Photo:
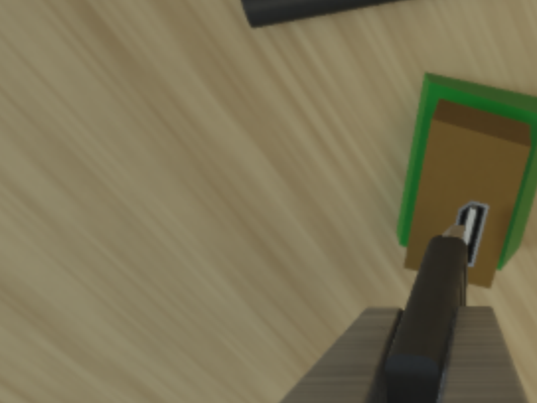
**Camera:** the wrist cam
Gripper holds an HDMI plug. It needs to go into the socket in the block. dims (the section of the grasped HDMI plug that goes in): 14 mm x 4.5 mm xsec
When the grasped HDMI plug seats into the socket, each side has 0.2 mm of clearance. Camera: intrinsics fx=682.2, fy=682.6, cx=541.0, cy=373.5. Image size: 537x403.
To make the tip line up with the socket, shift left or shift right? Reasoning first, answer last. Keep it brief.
Tip at (453, 256), socket at (467, 233)
Gap along the axis ≈ 13.5 mm
Pushed straight in, it lands at (459, 227)
Its miss has a component of 9.2 px left
Scale that way ≈ 4.56 px/mm
Offset = 9.2 / 4.56 = 2.0 mm
Answer: right
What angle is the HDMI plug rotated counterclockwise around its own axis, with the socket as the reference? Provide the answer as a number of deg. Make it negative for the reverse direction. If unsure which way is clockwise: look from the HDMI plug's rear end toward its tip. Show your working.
Across its tip, its midline runs from (443, 255) to (464, 256)
Matched to the socket, that would run from (443, 253) to (464, 258)
So it's rolled about 11° counterclockwise
Answer: 11
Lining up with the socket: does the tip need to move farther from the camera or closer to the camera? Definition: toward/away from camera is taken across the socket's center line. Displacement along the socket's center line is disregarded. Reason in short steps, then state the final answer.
Tip at (453, 256), socket at (467, 233)
Gap along the axis ≈ 13.5 mm
Pushed straight in, it lands at (459, 227)
Its miss has a component of 4.2 px closer to the camera
Scale that way ≈ 4.14 px/mm
Offset = 4.2 / 4.14 = 1.0 mm
Answer: farther
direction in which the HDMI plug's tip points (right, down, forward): [0.02, -0.59, 0.81]
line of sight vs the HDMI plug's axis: 27 deg
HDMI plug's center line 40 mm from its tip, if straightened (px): (432, 372)
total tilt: 2 deg
